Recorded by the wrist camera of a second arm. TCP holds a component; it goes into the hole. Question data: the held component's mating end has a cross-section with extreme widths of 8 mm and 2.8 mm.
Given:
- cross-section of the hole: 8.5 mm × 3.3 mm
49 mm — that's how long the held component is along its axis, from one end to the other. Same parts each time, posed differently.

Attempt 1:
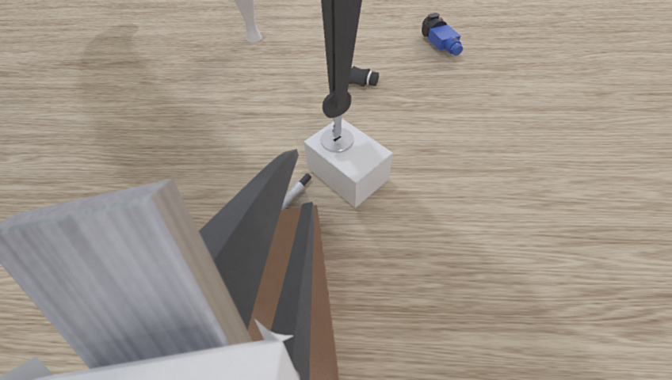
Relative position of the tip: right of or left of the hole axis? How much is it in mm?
left, 0.6 mm
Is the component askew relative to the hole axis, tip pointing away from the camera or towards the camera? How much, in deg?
away, 4°
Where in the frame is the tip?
[336, 136]
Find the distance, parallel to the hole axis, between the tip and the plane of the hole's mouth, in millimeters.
4.3 mm

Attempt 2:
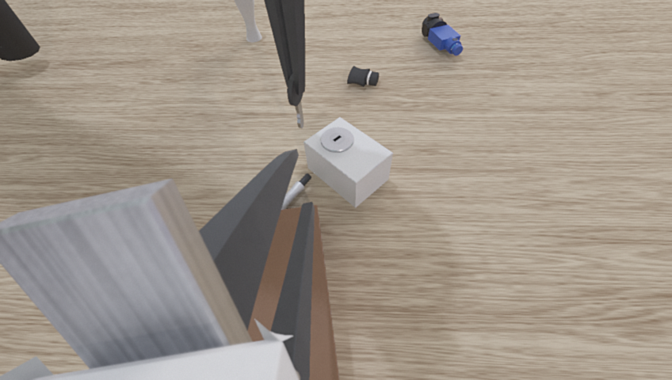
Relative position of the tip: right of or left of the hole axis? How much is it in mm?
left, 30.4 mm
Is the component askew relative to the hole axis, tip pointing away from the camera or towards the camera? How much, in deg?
towards, 4°
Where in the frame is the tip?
[301, 127]
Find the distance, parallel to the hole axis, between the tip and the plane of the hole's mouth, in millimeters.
11.4 mm

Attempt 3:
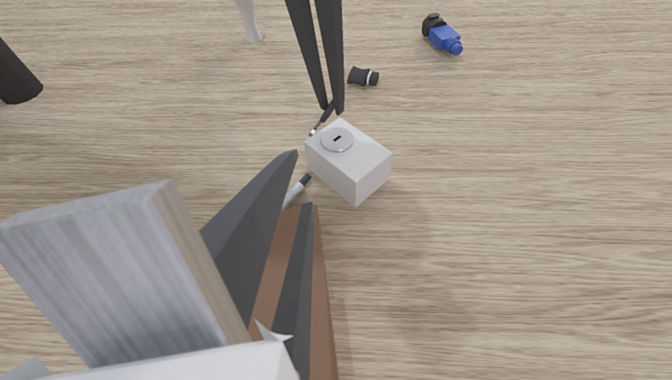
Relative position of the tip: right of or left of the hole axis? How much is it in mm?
left, 24.5 mm
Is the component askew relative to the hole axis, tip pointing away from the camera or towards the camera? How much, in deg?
away, 8°
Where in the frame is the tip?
[309, 135]
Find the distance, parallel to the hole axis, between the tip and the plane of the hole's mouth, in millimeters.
1.0 mm

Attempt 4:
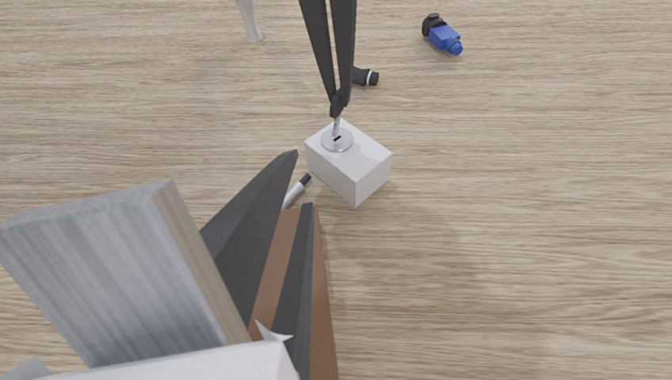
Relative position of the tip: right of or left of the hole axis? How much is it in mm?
left, 2.1 mm
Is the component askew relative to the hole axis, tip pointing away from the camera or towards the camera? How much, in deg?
away, 2°
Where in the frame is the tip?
[334, 136]
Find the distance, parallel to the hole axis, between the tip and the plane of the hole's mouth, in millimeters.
5.5 mm

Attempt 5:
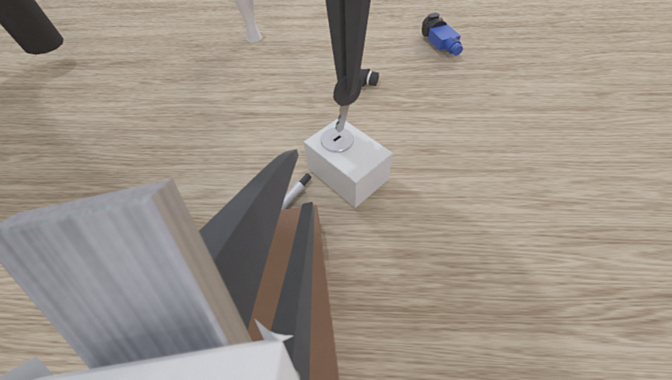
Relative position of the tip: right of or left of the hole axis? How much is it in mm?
right, 1.3 mm
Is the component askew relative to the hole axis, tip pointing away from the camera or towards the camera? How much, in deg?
towards, 10°
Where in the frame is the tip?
[338, 131]
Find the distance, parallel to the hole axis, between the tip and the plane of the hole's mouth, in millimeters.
12.9 mm

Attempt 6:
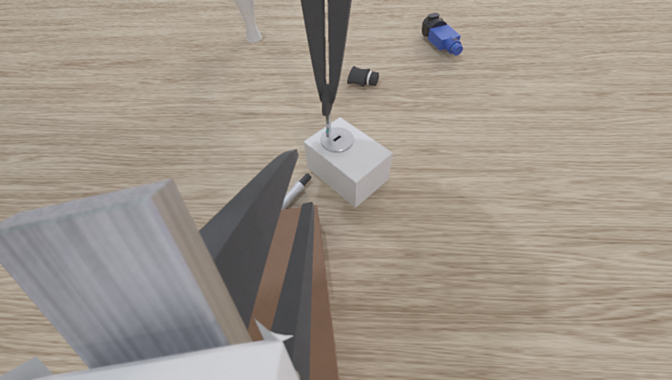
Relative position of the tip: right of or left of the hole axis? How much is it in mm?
left, 7.6 mm
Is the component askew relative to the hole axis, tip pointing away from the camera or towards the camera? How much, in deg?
towards, 6°
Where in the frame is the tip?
[328, 137]
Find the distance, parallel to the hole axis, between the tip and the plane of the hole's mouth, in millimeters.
2.1 mm

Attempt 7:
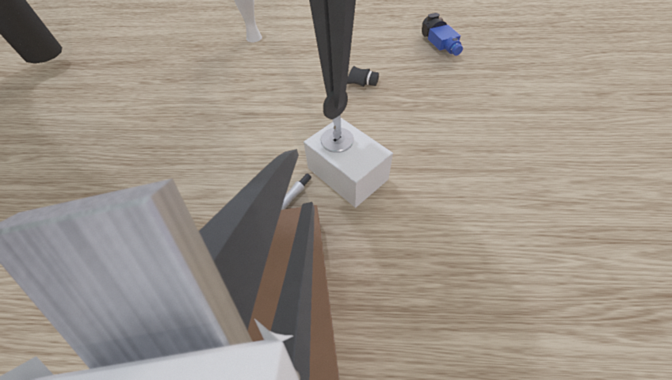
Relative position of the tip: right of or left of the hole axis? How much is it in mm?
0.0 mm
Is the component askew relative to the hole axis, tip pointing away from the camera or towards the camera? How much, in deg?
0°
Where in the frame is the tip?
[337, 138]
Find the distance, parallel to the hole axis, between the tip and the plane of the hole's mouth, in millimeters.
0.4 mm

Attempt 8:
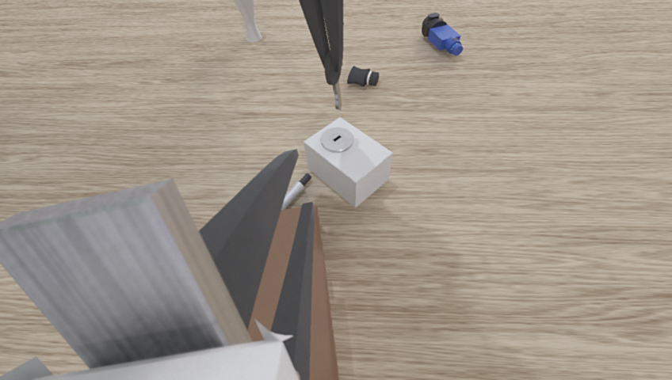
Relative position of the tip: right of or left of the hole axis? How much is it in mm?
right, 2.6 mm
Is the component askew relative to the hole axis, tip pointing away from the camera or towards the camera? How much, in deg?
towards, 4°
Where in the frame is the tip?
[338, 109]
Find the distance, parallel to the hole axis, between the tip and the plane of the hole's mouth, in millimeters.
29.0 mm
